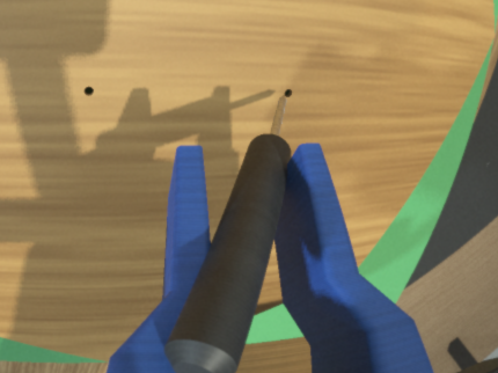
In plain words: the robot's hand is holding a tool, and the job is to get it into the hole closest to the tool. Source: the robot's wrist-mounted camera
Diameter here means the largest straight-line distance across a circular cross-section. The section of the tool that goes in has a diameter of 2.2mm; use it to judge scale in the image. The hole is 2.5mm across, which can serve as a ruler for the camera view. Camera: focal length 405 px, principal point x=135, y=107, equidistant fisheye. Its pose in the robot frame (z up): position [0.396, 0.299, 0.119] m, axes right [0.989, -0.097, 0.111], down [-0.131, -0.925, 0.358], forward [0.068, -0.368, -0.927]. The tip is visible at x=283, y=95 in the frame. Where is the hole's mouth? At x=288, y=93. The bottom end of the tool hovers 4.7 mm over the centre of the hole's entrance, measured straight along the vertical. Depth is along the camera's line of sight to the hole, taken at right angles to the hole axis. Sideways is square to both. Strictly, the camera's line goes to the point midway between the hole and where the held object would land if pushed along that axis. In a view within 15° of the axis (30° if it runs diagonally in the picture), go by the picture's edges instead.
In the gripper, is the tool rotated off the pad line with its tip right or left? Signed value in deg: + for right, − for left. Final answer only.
24.4
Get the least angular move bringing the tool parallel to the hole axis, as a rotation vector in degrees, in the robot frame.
[-4, 31, 0]
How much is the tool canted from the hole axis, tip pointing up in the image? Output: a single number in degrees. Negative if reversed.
22.4
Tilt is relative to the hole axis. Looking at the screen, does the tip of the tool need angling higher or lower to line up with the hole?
Lower
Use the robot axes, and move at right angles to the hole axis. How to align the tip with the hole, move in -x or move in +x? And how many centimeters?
+x, 0.38 cm
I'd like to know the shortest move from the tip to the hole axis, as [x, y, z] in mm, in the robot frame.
[3.8, -1.5, 0.0]
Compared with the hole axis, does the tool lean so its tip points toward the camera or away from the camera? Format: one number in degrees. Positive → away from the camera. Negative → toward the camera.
22.9
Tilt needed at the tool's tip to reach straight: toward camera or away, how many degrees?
Toward, 22.9°
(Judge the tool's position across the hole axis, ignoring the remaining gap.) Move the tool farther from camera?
Yes
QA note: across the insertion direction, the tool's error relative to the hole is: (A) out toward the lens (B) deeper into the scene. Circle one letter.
A
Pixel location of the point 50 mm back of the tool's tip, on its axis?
x=250, y=219
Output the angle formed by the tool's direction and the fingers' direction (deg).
34.1°
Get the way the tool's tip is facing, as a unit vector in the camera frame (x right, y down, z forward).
[0.41, -0.44, 0.80]
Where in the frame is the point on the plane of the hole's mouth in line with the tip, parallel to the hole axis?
x=276, y=89
